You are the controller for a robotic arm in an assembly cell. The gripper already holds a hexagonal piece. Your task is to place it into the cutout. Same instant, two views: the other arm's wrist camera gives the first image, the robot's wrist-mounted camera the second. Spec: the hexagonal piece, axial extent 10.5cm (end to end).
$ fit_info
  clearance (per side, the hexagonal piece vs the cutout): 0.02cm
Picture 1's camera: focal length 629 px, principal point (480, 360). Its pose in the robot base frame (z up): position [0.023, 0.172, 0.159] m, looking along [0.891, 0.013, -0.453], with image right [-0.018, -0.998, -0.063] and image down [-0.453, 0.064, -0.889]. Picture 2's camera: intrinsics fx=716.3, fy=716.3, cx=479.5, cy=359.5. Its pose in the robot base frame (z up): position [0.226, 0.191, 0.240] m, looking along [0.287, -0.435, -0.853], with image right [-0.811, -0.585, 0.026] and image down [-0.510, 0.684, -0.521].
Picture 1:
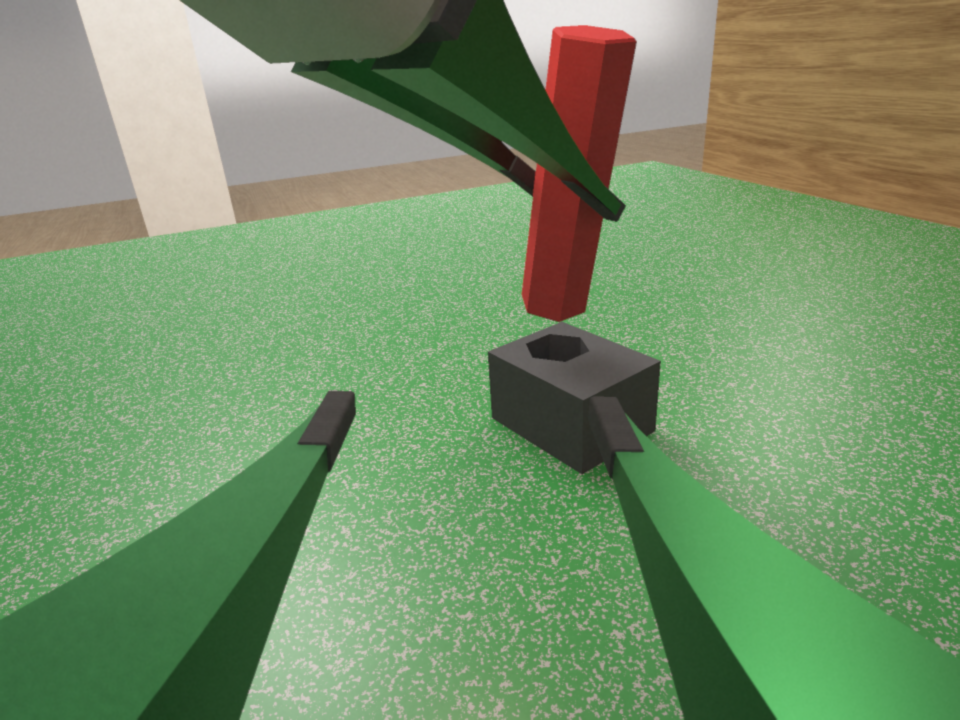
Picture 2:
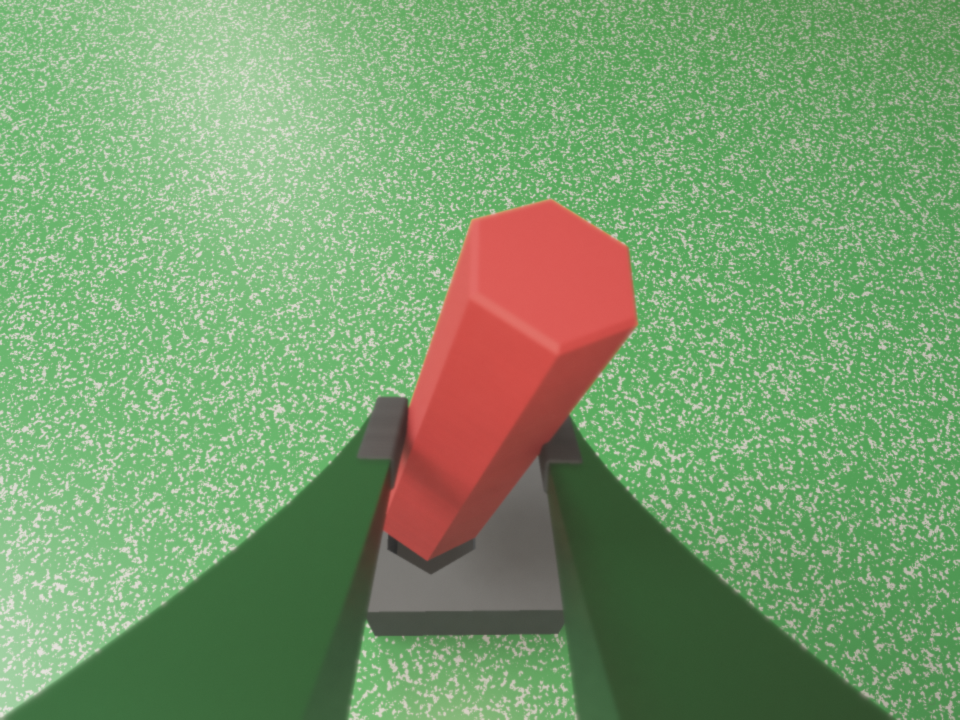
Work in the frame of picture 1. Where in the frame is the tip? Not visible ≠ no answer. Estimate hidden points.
(552, 305)

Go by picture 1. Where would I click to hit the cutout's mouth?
(557, 347)

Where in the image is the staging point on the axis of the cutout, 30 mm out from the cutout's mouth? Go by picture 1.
(556, 283)

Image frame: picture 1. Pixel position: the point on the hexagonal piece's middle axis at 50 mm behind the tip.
(569, 192)

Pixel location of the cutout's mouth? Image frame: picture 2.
(431, 524)

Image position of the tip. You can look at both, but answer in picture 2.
(429, 507)

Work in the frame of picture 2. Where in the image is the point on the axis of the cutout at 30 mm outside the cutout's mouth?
(428, 486)

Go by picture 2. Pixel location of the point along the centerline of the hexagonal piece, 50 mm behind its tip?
(471, 428)

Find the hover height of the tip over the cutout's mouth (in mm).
21 mm

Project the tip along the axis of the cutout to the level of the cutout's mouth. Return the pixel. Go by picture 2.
(432, 532)

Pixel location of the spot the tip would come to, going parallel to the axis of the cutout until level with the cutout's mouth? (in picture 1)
(553, 349)

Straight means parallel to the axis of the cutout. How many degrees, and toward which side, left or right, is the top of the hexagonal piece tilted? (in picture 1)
8 degrees, right

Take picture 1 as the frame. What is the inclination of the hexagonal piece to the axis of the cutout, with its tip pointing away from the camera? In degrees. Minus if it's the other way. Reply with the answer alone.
9

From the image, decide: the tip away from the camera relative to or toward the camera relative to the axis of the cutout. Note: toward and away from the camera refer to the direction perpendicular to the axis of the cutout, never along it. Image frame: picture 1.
Toward

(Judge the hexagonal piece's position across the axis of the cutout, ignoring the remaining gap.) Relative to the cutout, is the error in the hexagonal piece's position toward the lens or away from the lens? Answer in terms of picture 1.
Toward the lens

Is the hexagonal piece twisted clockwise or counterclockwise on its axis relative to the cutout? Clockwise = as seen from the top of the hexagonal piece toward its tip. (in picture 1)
Clockwise

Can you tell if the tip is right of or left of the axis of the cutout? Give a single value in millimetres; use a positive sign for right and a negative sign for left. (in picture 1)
-2

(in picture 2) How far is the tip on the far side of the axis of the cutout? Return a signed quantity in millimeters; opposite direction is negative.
-2

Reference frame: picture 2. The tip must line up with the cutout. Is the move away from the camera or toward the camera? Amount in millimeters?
Away, 2 mm

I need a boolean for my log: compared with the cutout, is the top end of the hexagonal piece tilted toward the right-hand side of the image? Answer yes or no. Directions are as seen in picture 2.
yes

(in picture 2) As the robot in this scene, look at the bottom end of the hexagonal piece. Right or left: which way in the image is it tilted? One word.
left
